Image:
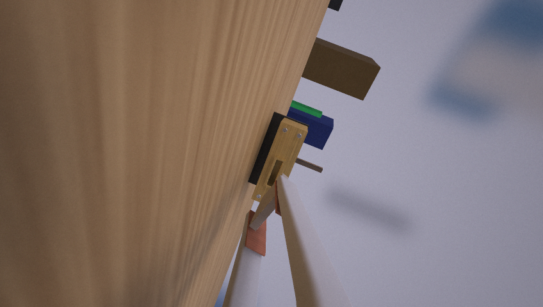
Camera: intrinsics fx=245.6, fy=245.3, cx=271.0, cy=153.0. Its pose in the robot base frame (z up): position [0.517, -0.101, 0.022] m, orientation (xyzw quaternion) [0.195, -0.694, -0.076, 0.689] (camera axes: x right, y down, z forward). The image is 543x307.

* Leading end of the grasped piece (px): (275, 187)
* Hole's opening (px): (274, 173)
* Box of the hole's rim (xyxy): [266, 159, 282, 187]
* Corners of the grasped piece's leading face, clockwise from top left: (282, 173), (288, 177), (267, 201), (262, 197)
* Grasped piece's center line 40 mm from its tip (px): (264, 213)
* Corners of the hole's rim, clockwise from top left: (276, 159), (282, 162), (272, 187), (266, 184)
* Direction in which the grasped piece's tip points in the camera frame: [0.15, -0.23, 0.96]
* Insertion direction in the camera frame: [0.13, -0.23, 0.96]
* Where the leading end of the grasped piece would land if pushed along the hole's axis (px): (280, 171)
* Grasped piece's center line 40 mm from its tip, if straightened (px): (266, 214)
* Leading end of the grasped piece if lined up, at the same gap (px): (267, 190)
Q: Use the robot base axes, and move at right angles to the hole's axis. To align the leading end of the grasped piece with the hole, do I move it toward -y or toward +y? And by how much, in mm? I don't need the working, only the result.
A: +y, 3.9 mm
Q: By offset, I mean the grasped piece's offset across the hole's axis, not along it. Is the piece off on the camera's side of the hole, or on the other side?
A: the camera's side
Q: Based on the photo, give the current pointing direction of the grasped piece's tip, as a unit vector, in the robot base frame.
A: [-0.91, -0.42, 0.02]
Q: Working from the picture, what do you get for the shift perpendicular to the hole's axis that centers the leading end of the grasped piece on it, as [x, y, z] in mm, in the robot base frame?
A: [-1.8, 3.9, -4.0]
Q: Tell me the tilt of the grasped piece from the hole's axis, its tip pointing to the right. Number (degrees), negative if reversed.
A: 1
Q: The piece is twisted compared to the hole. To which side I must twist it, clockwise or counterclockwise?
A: Counterclockwise
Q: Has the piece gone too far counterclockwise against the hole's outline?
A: No
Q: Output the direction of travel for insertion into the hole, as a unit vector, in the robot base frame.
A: [-0.91, -0.42, 0.00]
